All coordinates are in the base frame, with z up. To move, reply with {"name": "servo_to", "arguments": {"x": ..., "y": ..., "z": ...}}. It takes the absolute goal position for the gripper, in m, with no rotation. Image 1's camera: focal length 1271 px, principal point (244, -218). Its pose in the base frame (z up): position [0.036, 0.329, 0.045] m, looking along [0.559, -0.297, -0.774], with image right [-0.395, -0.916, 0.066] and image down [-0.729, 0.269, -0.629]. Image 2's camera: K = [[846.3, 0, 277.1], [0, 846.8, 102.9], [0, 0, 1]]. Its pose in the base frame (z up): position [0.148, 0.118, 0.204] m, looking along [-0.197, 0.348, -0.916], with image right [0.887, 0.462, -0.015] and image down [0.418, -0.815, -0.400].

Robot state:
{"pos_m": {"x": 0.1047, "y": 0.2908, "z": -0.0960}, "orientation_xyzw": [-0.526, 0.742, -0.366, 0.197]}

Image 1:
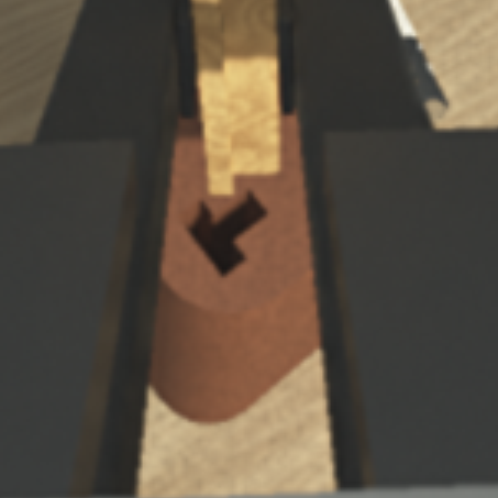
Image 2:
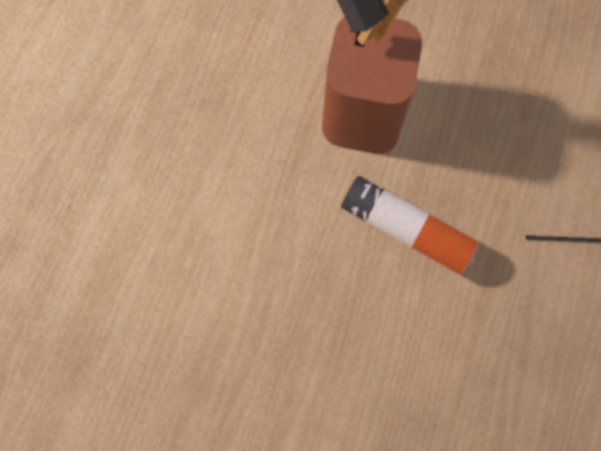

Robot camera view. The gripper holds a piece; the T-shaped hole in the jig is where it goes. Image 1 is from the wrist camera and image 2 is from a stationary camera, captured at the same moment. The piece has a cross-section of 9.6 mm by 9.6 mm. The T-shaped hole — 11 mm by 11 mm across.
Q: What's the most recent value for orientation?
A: [-0.526, 0.742, -0.366, 0.197]
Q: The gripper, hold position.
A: {"name": "servo_to", "arguments": {"x": 0.1047, "y": 0.2908, "z": -0.0960}}
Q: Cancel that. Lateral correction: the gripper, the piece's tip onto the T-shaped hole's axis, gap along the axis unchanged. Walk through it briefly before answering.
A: Now at {"x": 0.1047, "y": 0.2908, "z": -0.0960}
Move by {"x": -0.0042, "y": 0.0035, "z": 0.0000}
x: 0.1047 - 0.0042 = 0.1005
y: 0.2908 + 0.0035 = 0.2943
z: -0.0960 + 0.0000 = -0.0960
So: {"name": "servo_to", "arguments": {"x": 0.1005, "y": 0.2943, "z": -0.0960}}
